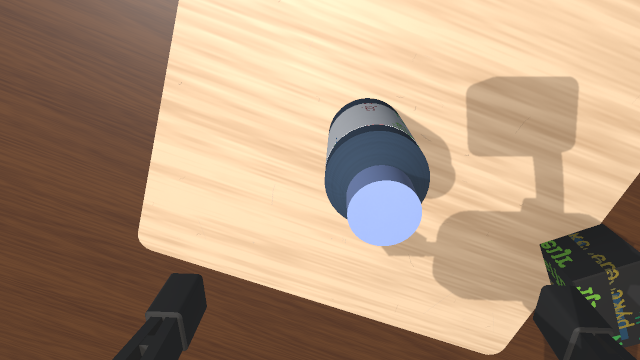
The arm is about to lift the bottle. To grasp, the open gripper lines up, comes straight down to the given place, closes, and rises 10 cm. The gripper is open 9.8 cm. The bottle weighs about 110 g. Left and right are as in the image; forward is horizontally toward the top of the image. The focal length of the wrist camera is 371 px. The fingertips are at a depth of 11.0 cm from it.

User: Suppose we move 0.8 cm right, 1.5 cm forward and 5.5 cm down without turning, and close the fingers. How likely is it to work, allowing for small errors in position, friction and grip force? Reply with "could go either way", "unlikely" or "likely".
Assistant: likely

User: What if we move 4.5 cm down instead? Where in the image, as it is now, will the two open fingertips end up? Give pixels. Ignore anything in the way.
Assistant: (241, 217) and (481, 223)

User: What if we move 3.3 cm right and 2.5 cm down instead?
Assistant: (319, 248) and (599, 256)

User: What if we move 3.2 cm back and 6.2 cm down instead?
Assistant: (255, 259) and (458, 265)

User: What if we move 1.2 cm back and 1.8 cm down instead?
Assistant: (225, 284) and (503, 293)
